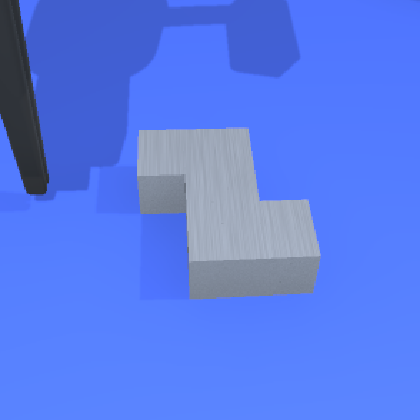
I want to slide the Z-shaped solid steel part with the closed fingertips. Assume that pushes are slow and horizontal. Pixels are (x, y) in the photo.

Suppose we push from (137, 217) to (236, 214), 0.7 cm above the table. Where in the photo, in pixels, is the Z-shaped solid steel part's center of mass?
(220, 207)

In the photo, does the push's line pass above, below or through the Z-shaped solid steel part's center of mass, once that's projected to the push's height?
Through it

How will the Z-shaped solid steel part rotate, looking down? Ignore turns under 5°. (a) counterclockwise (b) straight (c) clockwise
b
